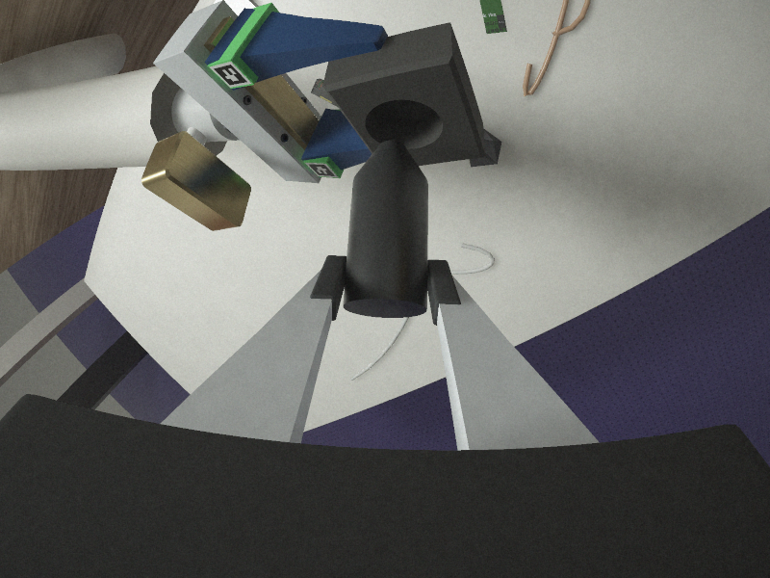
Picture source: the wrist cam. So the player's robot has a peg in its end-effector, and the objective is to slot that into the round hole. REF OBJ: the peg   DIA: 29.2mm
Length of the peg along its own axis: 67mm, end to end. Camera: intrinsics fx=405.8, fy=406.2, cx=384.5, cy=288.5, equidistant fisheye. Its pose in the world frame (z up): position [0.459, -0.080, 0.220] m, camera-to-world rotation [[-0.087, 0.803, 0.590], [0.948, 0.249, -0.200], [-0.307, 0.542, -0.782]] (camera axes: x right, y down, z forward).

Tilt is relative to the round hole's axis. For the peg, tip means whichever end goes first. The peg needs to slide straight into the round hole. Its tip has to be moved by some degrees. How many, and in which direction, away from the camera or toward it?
2 degrees, away from the camera.
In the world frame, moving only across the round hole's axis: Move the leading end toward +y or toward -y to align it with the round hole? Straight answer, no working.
+y
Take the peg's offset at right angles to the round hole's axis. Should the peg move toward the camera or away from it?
toward
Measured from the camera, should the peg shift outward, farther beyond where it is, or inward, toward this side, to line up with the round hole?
Inward
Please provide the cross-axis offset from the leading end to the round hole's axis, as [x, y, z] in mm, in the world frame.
[-5.4, 4.8, 2.8]
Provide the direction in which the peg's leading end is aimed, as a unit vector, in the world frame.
[-0.62, -0.25, -0.75]
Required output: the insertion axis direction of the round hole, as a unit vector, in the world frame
[-0.60, -0.23, -0.77]
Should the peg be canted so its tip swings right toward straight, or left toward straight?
Right
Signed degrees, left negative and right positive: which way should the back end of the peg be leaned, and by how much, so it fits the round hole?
-2°
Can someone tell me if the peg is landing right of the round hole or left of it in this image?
It's landing left of it.
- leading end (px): (392, 147)
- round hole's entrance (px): (403, 126)
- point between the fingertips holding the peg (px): (386, 267)
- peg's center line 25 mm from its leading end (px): (389, 200)
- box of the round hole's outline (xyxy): [365, 99, 442, 149]
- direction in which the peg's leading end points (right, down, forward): [0.04, -0.96, 0.27]
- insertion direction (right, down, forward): [0.07, -0.95, 0.30]
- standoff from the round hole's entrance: 6.7 mm
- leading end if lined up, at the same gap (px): (403, 138)
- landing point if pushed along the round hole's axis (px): (393, 135)
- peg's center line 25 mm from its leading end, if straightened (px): (388, 200)
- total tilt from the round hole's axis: 2 degrees
